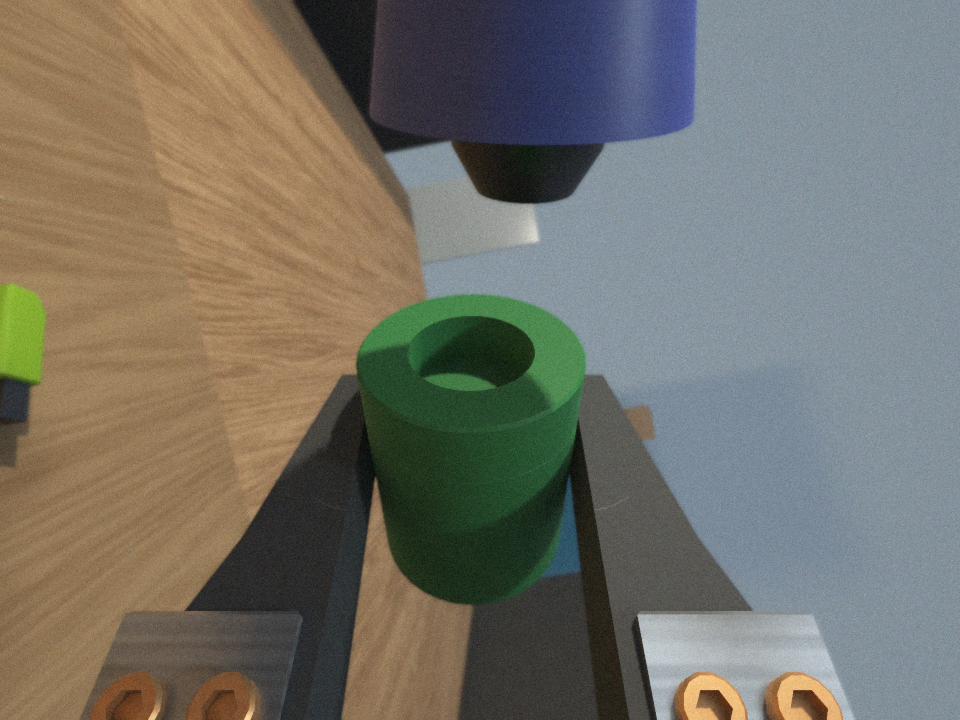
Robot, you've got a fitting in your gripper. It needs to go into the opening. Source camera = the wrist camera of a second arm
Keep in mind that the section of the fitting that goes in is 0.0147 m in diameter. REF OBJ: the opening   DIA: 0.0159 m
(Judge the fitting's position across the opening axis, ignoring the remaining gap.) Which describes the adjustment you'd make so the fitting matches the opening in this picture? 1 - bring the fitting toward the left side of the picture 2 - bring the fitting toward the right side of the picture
1
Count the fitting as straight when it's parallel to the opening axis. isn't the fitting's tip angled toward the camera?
yes
